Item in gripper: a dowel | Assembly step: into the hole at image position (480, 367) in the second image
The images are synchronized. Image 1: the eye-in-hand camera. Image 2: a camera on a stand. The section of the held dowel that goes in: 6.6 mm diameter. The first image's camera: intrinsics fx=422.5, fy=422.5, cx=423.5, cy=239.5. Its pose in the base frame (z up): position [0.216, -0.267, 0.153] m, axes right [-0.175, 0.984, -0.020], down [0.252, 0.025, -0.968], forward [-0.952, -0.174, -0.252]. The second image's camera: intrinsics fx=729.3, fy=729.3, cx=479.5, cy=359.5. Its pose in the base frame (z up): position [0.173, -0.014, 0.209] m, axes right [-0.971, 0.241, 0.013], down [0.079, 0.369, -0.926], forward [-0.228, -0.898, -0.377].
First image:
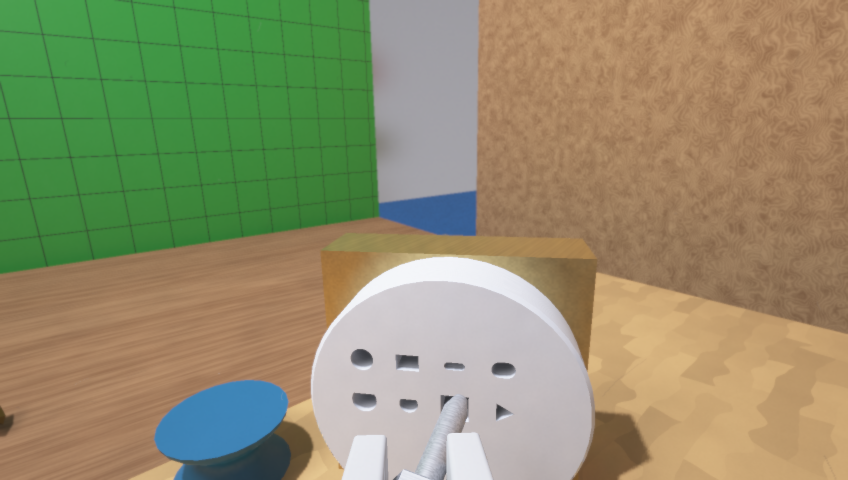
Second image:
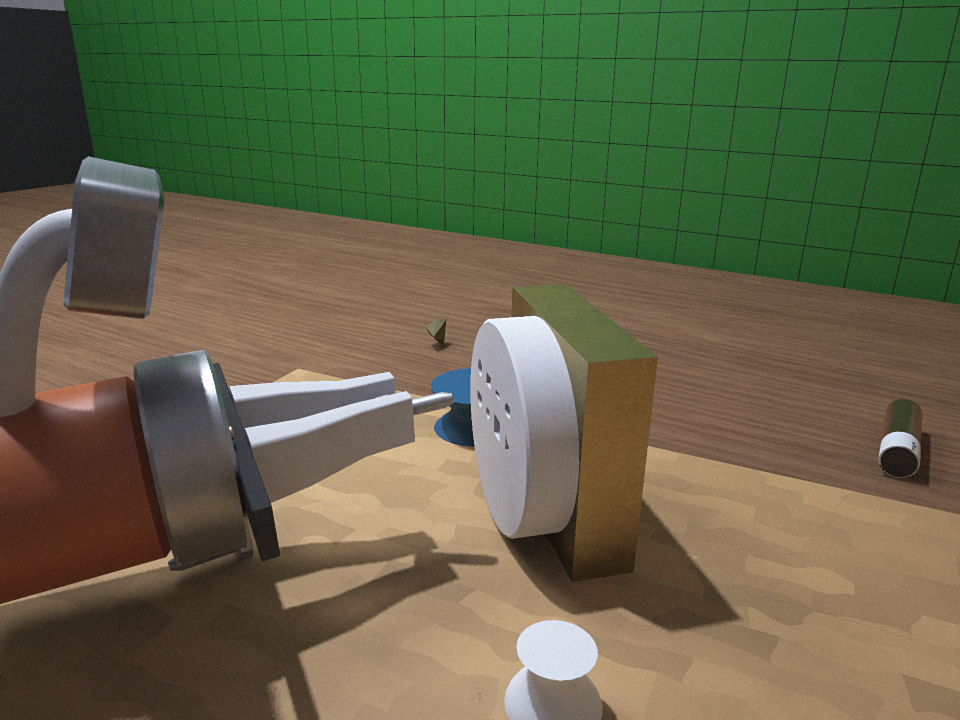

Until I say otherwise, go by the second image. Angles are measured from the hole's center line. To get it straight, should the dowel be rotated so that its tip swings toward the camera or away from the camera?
Away from the camera
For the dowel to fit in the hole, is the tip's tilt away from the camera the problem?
No
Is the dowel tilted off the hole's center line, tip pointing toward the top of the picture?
Yes
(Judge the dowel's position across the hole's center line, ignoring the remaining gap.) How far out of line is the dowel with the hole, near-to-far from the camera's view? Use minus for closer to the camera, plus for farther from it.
-32 mm
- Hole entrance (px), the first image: (361, 359)
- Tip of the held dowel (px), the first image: (460, 399)
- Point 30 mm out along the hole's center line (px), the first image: (325, 419)
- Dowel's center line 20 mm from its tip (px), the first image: (432, 467)
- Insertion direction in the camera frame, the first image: [0.17, -0.25, 0.95]
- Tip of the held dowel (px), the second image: (453, 397)
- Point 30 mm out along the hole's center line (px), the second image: (414, 372)
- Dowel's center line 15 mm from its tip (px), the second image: (417, 406)
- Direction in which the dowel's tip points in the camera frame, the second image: [0.97, -0.24, -0.10]
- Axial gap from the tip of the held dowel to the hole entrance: 20 mm
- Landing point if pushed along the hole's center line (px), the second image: (500, 393)
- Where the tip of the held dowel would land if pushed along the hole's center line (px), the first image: (466, 360)
